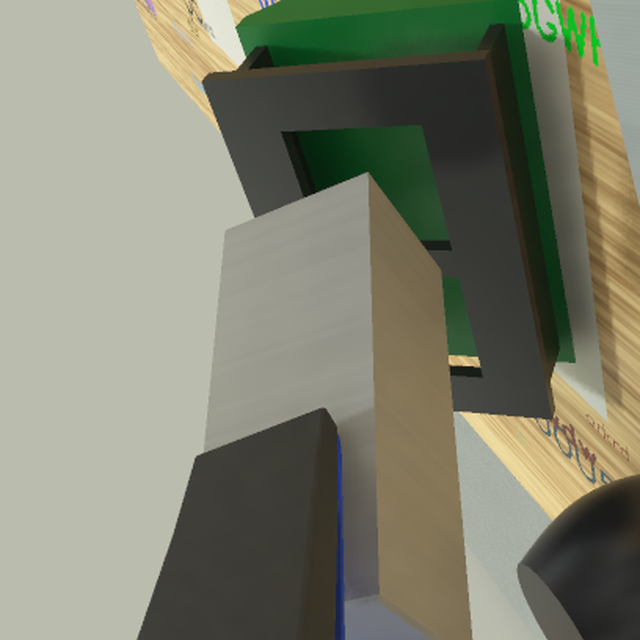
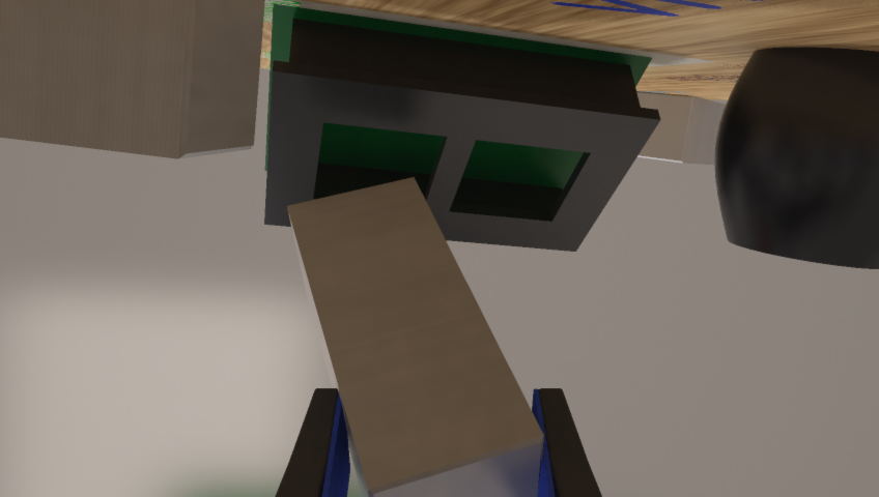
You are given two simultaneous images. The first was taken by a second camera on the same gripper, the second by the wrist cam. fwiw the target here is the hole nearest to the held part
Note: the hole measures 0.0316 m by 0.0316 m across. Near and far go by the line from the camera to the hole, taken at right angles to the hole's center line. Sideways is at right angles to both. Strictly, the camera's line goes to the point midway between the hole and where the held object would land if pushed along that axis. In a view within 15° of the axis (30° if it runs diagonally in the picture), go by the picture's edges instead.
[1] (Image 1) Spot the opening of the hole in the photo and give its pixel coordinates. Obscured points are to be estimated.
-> (367,192)
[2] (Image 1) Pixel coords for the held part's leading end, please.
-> (335,247)
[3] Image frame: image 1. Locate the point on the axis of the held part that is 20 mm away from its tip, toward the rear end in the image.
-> (335,331)
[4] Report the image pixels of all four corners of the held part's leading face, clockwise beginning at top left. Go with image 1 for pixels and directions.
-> (230,228), (366,173), (436,266), (309,311)
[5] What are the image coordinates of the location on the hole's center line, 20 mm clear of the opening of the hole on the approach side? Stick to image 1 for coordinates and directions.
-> (334,250)
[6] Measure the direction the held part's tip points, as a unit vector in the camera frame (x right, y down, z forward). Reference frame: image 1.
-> [0.01, -0.79, 0.61]
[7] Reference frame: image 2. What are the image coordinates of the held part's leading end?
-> (358,238)
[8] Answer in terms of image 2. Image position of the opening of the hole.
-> (377,169)
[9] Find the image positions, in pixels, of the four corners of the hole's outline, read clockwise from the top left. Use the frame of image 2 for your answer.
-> (323,122), (447,136), (423,209), (313,198)
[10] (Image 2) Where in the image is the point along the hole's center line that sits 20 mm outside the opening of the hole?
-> (377,230)
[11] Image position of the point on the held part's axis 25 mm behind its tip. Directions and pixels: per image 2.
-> (384,308)
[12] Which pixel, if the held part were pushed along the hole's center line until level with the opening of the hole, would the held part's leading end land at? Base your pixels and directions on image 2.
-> (359,157)
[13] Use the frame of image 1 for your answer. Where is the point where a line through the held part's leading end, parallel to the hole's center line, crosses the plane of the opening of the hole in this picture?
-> (378,171)
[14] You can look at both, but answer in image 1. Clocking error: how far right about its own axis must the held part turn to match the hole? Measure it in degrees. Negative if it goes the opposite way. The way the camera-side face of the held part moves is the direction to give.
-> 12
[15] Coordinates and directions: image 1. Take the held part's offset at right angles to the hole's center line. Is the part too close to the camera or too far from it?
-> Too close
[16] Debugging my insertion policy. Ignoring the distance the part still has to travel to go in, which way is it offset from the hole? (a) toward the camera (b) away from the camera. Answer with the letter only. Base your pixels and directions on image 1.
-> a
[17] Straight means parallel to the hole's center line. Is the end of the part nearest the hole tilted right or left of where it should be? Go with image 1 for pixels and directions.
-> left
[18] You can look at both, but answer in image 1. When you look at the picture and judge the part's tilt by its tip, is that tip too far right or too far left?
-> The tip is too far left.
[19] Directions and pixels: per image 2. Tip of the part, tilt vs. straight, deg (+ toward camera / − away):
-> -16°
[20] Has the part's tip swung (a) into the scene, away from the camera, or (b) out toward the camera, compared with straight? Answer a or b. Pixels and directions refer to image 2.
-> a
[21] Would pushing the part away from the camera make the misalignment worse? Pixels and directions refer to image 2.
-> No
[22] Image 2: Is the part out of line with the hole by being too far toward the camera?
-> Yes
